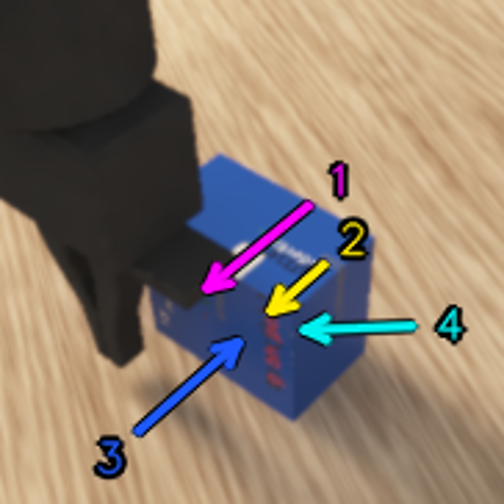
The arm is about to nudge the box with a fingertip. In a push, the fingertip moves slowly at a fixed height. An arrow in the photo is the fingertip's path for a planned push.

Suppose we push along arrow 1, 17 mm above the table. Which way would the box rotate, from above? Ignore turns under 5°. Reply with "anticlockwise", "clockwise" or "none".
anticlockwise
